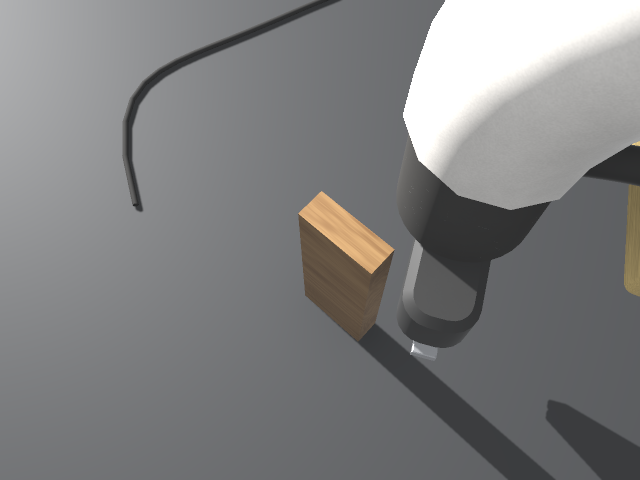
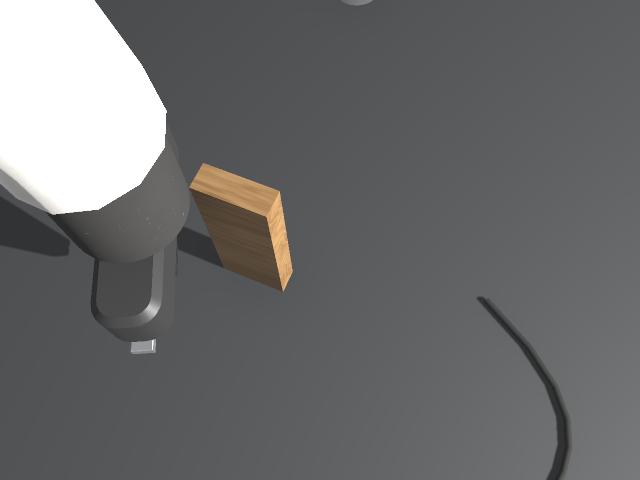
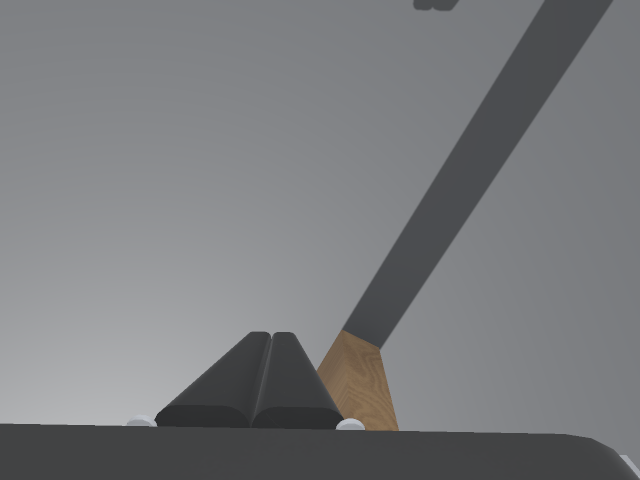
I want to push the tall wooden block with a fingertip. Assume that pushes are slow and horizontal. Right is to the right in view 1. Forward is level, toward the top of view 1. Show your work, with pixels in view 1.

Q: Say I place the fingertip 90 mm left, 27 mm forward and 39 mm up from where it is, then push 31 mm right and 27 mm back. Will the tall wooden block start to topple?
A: Center of mass: (342, 276)
Path: (279, 195) to (336, 240)
The push is 104 mm up, and the edge of the base is 24 mm past the center of mass.
Tipping takes table friction over about 0.2, and most tables have more.
Answer: Yes.
